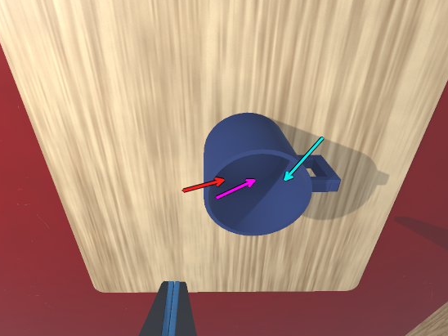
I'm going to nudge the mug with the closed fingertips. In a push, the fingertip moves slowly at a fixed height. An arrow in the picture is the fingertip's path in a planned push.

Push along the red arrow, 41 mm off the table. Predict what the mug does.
It slides along with almost no turn.
